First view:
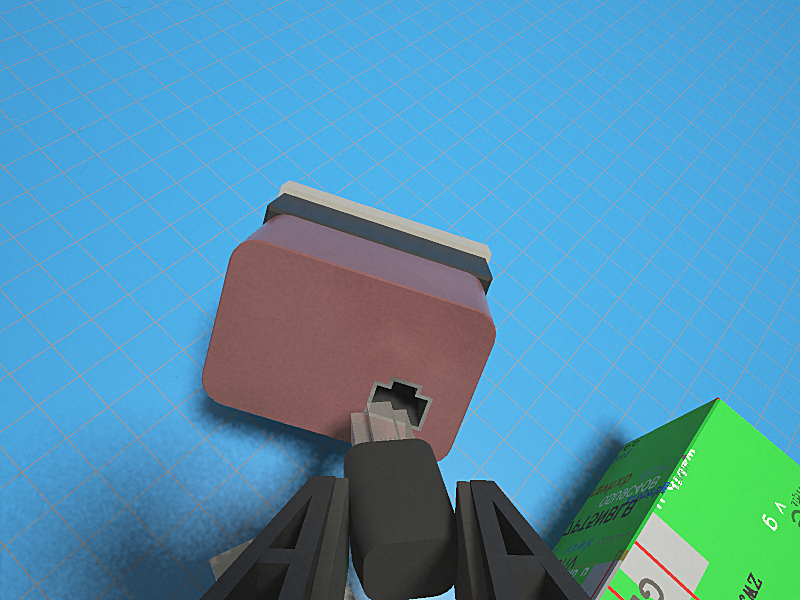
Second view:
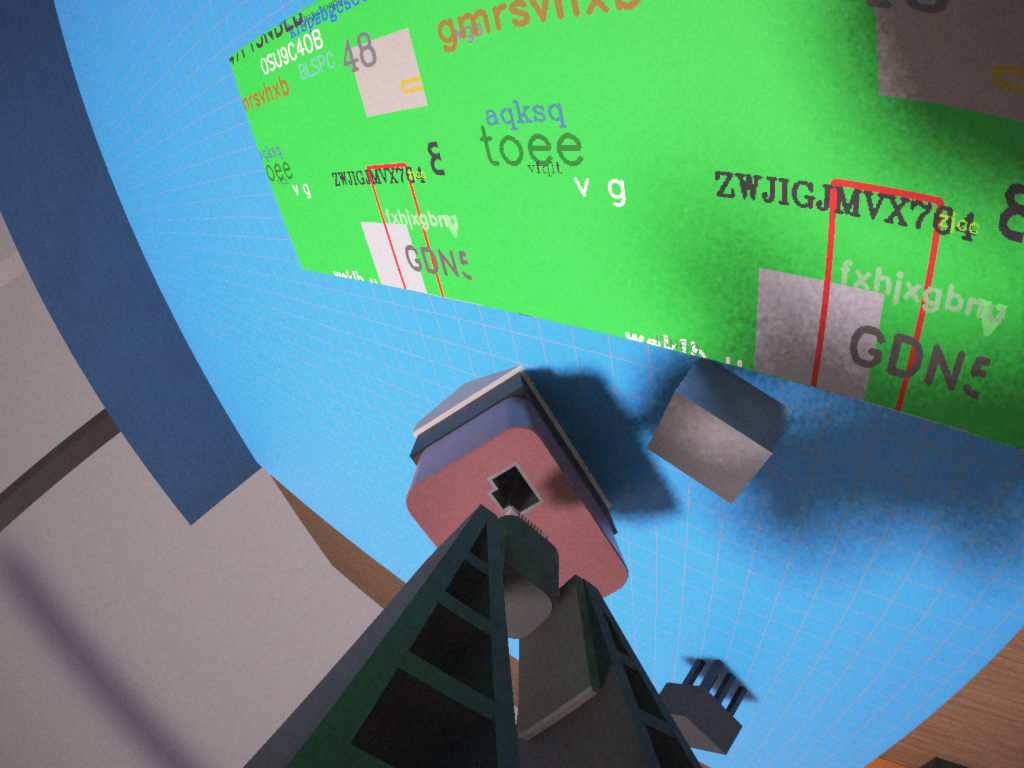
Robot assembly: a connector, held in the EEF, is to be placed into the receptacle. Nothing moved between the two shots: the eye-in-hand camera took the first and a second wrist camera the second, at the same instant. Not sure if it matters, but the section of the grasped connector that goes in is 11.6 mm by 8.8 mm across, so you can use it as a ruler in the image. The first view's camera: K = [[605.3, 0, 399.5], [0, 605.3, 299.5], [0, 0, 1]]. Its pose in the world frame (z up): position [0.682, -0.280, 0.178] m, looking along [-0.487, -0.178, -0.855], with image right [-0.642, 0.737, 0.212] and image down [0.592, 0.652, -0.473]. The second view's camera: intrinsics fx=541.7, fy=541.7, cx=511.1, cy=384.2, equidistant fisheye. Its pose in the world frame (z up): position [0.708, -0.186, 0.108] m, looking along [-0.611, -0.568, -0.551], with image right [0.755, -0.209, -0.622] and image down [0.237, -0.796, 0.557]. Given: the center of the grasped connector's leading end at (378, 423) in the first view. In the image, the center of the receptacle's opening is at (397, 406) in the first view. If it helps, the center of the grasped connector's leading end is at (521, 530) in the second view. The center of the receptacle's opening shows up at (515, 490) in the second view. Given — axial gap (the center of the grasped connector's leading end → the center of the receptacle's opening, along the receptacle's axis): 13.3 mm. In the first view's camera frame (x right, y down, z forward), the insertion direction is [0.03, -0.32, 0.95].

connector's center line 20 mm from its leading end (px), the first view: (392, 486)
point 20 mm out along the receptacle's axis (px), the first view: (394, 454)
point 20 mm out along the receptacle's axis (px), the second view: (519, 526)
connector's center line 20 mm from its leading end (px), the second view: (515, 561)
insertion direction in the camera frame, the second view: [-0.03, -0.24, 0.97]
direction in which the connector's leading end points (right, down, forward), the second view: [0.08, -0.07, 0.99]
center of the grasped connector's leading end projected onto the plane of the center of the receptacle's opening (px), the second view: (519, 505)
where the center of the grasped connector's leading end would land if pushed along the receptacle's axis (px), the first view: (382, 394)

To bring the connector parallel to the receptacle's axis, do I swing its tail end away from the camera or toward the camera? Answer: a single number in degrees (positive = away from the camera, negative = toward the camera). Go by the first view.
-2

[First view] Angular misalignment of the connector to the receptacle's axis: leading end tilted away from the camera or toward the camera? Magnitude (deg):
toward, 2°

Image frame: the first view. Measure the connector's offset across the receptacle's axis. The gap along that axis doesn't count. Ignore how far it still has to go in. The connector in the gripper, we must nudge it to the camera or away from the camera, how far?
Away from the camera, 2.7 mm.

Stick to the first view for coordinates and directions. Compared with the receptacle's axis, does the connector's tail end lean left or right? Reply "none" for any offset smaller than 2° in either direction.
right

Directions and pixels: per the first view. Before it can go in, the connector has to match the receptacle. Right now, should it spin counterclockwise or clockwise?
clockwise

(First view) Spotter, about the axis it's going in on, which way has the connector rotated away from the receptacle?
Counterclockwise

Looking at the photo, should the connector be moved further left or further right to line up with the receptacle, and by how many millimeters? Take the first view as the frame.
Further right, 3.9 mm

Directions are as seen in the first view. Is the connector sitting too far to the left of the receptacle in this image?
Yes

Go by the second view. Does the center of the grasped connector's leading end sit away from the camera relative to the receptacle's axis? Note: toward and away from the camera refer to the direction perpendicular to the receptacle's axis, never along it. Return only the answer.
yes

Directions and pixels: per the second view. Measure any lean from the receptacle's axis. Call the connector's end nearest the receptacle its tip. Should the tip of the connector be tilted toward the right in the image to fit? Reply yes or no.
no

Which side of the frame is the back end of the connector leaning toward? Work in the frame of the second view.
Left
